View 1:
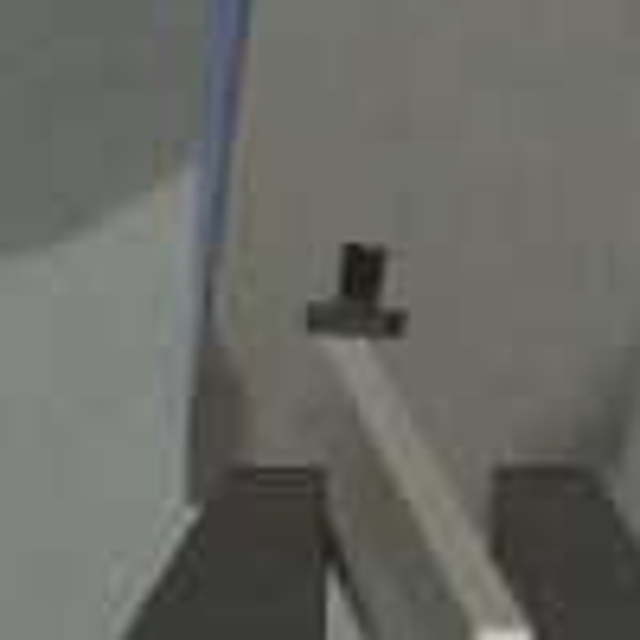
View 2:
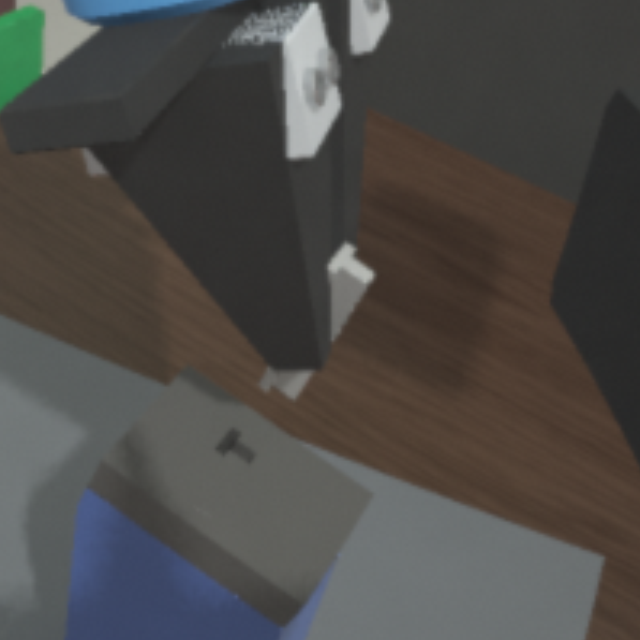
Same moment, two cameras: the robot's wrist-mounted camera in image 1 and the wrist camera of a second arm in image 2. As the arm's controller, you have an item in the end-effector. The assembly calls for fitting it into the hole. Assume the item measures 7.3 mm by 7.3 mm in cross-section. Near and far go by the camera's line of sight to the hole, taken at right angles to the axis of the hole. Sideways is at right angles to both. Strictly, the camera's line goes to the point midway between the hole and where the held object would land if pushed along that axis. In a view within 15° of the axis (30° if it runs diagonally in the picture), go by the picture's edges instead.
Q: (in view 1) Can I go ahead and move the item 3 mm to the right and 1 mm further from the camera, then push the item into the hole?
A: Not yet. Swing the item's rear end 8 degrees to the left and 3 degrees nearer to the camera, pivoting on its leading end. Then make that move, and push it straight in.
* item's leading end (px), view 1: (333, 384)
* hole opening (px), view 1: (359, 290)
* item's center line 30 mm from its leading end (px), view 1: (443, 599)
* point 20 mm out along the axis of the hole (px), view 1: (380, 395)
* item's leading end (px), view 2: (282, 385)
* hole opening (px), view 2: (238, 448)
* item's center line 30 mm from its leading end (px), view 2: (334, 299)
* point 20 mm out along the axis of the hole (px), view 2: (274, 392)
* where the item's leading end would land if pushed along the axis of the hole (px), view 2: (246, 439)
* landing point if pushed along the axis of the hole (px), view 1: (318, 283)
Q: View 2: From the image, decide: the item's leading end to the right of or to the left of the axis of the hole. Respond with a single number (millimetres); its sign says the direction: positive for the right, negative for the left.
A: 0
